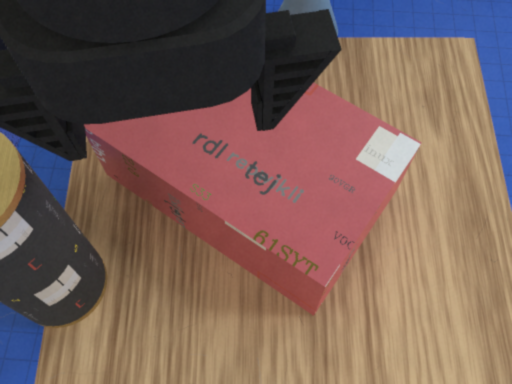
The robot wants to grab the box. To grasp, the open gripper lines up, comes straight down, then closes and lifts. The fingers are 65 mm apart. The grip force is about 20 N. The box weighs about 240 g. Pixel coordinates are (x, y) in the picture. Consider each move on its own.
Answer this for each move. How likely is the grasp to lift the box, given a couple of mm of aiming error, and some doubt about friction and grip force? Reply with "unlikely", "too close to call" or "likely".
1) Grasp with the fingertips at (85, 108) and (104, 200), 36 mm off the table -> unlikely
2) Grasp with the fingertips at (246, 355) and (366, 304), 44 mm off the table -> unlikely
